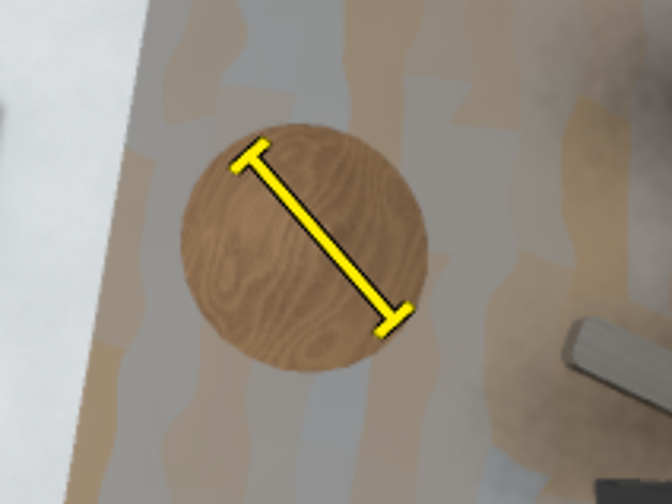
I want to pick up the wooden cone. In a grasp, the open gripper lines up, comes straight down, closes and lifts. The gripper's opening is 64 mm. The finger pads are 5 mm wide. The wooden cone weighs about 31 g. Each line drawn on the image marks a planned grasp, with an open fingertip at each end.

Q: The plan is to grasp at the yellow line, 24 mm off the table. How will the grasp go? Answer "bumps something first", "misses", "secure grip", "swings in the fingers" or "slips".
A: slips
